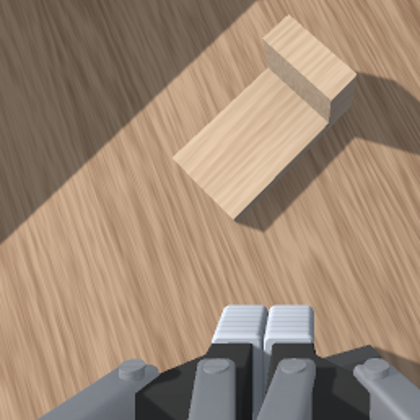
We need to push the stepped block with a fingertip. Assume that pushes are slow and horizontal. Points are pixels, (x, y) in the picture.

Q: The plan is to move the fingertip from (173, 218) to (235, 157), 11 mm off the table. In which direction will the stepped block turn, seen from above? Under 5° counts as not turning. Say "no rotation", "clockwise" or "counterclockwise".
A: no rotation
